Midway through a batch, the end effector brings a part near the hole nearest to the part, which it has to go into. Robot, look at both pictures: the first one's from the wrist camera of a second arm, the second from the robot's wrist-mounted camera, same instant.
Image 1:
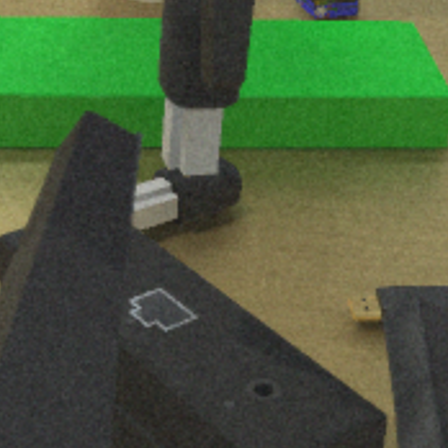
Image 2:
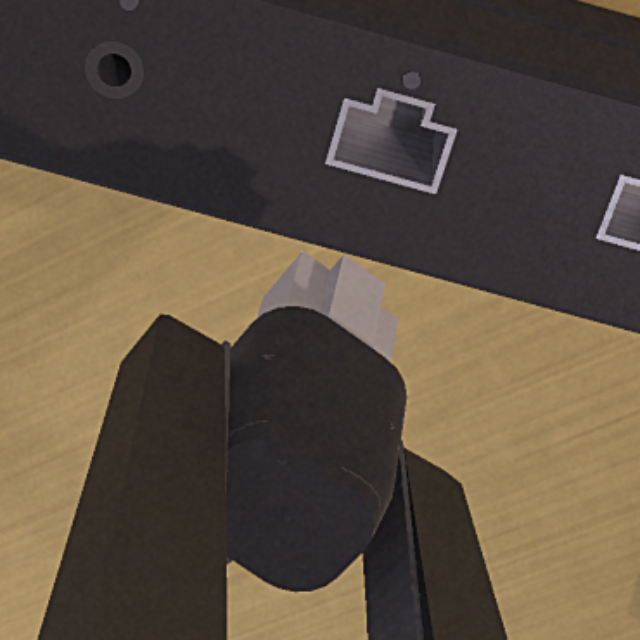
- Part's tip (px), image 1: [192, 160]
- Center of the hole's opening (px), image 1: [162, 309]
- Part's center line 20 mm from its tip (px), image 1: [199, 67]
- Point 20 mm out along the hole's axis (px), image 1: [164, 226]
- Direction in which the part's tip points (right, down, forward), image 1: [-0.10, 0.86, 0.50]
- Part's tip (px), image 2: [330, 306]
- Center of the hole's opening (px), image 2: [390, 146]
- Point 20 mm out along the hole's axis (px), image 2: [383, 218]
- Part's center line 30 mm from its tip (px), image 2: [289, 479]
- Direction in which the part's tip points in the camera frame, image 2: [0.14, -0.50, 0.85]
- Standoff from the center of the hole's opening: 35.5 mm
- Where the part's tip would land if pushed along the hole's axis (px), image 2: [352, 166]
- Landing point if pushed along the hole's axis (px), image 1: [187, 311]
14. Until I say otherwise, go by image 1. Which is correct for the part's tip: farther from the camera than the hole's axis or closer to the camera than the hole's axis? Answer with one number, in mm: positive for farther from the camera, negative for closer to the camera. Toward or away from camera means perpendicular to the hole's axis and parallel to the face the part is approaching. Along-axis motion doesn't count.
-0.6
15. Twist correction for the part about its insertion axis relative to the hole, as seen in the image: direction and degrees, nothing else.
counterclockwise 21°
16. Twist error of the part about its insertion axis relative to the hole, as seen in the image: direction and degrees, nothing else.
clockwise 21°
